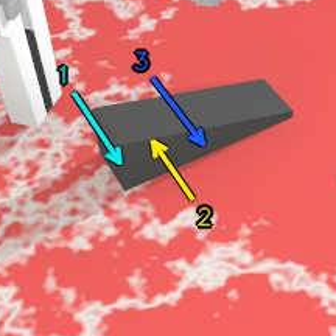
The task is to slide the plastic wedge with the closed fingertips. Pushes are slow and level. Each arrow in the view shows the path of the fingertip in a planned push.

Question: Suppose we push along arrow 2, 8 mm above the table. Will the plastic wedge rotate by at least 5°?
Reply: Yes.
